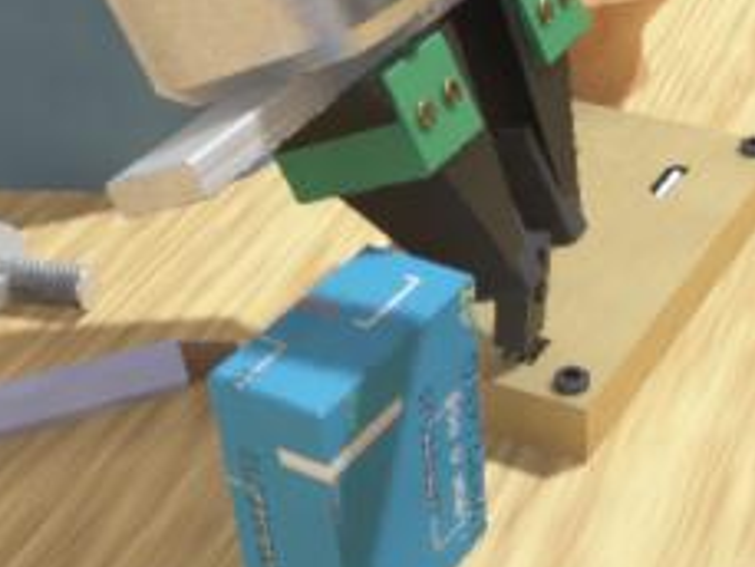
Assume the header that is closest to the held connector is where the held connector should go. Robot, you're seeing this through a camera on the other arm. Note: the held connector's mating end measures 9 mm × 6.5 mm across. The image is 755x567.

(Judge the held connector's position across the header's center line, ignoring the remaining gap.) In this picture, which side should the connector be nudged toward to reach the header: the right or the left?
It should be nudged toward the right.
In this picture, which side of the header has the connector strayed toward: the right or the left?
It has strayed toward the left.
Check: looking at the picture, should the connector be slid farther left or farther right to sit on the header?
Farther right
